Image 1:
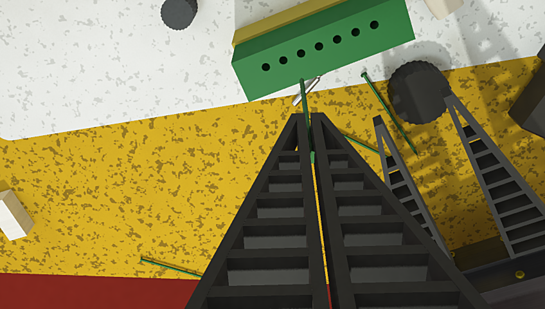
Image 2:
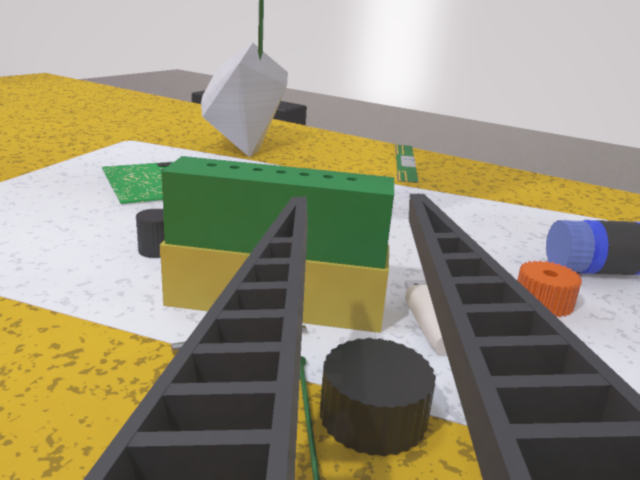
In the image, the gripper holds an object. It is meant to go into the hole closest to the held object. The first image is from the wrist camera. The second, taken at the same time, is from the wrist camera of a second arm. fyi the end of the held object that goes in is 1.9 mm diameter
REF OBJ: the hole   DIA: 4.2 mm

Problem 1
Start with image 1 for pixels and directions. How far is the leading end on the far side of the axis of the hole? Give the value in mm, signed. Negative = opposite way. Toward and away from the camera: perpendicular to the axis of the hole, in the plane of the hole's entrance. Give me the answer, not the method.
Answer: -2.5
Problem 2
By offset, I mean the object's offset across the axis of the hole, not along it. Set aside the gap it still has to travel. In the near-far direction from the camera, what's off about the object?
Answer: It's too near the camera.
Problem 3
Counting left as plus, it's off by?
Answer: 1.3 mm
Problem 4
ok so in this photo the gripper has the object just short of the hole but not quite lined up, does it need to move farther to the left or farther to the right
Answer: farther to the right
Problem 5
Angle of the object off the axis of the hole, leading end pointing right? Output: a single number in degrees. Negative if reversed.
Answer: 0
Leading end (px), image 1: (301, 78)
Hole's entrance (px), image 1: (301, 53)
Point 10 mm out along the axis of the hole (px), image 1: (301, 59)
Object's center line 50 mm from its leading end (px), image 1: (307, 129)
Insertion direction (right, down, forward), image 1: [0.01, -0.47, 0.88]
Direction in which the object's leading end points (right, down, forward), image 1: [0.01, -0.47, 0.88]
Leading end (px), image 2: (260, 60)
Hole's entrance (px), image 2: (257, 169)
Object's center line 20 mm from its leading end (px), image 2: (261, 1)
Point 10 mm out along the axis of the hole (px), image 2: (258, 144)
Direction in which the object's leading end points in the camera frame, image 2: [-0.07, 0.91, 0.41]
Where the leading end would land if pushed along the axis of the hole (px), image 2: (257, 167)
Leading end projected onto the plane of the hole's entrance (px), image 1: (297, 48)
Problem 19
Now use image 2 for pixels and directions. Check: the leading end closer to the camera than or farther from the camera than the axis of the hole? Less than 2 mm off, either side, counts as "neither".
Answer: Farther
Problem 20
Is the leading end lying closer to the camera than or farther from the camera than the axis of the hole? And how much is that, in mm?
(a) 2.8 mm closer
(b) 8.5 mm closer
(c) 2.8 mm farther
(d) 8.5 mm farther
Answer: c
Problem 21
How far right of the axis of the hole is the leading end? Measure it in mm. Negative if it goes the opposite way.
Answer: -0.1
